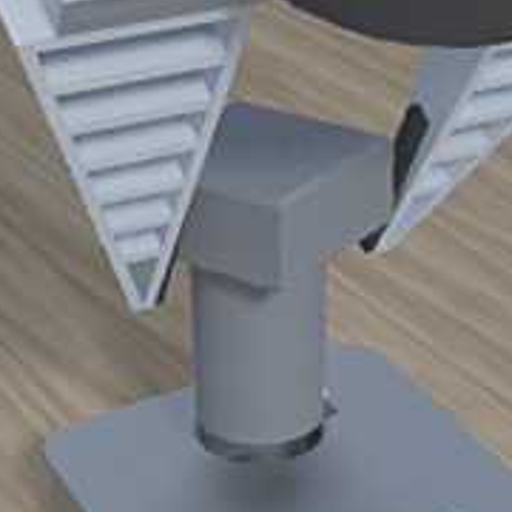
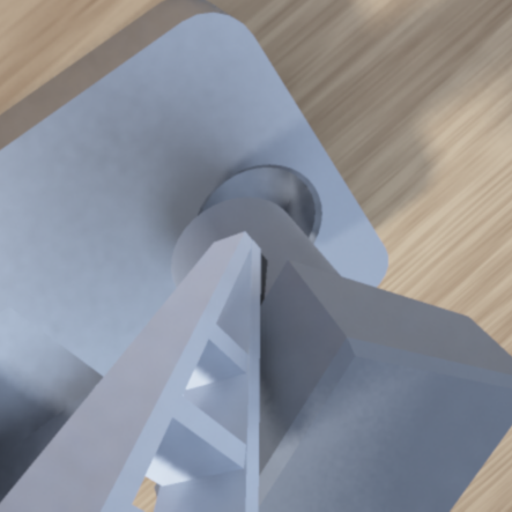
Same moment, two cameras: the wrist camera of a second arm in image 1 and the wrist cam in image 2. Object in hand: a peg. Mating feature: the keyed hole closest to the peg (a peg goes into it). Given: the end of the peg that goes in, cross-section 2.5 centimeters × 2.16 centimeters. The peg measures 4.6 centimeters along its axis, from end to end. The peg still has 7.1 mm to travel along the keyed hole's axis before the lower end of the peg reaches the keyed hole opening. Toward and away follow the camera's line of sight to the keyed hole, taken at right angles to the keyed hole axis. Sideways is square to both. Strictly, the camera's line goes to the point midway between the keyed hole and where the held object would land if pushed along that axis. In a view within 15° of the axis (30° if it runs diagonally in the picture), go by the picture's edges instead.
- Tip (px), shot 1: (260, 410)
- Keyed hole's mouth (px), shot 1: (260, 423)
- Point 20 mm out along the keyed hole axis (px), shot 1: (257, 323)
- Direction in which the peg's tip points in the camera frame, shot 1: [0.02, 0.80, 0.60]
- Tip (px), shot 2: (237, 256)
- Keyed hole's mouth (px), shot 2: (260, 226)
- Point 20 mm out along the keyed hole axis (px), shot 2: (302, 289)
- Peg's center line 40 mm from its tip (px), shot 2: (355, 442)
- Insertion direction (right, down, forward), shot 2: [-0.40, -0.43, 0.81]
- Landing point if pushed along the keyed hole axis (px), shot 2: (225, 235)
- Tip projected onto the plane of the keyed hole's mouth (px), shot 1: (261, 445)
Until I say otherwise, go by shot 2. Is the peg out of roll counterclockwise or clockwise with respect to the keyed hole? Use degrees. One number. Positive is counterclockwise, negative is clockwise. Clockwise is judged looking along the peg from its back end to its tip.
27
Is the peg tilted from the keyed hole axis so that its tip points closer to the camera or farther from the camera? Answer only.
Closer
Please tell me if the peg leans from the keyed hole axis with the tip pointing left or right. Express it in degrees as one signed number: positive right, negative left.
-2
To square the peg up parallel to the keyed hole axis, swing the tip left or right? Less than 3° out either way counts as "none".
none
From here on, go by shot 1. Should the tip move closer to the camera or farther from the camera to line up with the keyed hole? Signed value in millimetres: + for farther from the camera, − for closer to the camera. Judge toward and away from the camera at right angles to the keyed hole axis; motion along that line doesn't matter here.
6.4
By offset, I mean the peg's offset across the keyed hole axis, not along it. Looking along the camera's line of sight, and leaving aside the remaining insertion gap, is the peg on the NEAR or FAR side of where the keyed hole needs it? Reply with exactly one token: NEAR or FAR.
NEAR
